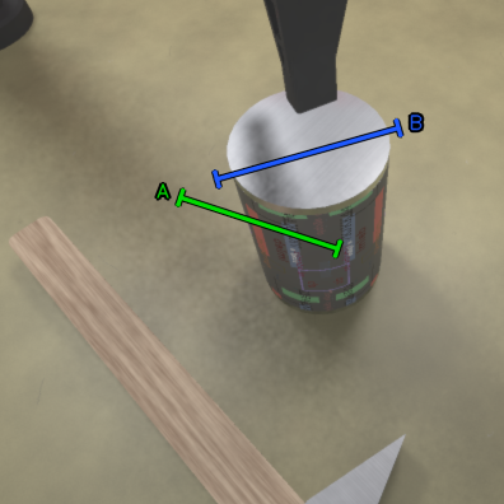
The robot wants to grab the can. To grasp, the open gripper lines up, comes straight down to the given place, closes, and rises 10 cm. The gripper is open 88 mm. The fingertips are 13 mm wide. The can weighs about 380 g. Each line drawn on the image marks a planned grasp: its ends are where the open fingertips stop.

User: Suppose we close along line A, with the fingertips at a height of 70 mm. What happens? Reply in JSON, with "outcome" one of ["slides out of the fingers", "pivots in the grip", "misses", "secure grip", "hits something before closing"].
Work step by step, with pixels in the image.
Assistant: Open fingertips: (180, 197) and (337, 248)
Way in: a finger hits the can at (339, 202).
Answer: {"outcome": "hits something before closing"}
